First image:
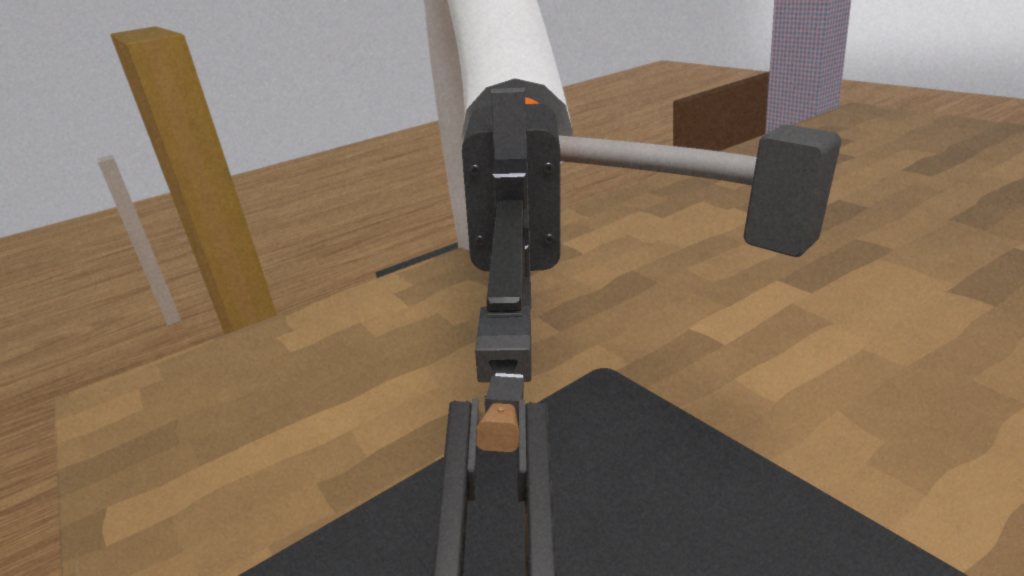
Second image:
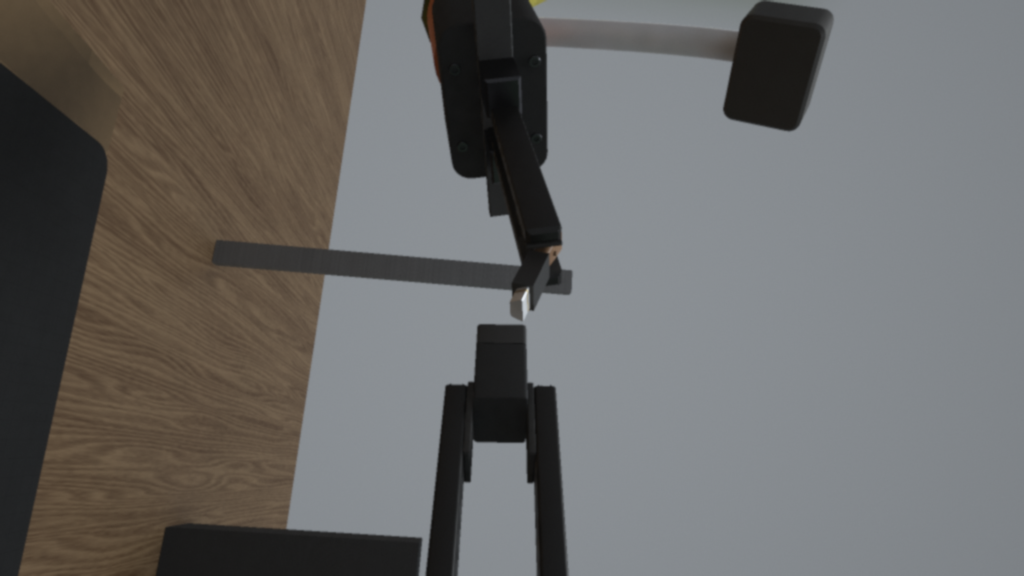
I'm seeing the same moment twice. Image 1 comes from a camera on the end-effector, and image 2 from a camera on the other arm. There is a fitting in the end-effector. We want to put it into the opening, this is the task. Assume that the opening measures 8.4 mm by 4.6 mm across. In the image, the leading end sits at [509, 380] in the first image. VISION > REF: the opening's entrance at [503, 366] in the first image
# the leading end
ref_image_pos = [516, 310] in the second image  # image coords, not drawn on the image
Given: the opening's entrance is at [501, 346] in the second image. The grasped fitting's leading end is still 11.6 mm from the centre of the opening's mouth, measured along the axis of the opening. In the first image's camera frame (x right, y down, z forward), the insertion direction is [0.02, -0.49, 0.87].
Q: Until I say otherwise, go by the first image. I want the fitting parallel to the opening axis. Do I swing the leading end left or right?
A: left

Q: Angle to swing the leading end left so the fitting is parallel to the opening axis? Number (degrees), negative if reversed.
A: +3

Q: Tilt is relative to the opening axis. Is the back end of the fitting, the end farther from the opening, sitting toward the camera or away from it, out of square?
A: Toward the camera

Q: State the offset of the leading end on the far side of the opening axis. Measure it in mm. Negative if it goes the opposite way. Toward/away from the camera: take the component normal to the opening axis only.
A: -4

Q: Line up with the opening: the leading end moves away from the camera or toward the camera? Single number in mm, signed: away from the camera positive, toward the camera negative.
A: +4
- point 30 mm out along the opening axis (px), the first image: [499, 437]
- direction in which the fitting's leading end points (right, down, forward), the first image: [0.07, -0.20, 0.98]
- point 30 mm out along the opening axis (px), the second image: [502, 273]
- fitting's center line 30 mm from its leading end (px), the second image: [545, 250]
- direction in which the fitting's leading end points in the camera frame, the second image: [-0.30, 0.57, -0.76]
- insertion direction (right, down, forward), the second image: [0.00, 0.63, -0.78]
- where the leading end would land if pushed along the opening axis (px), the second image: [516, 340]
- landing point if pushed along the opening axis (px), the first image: [510, 355]
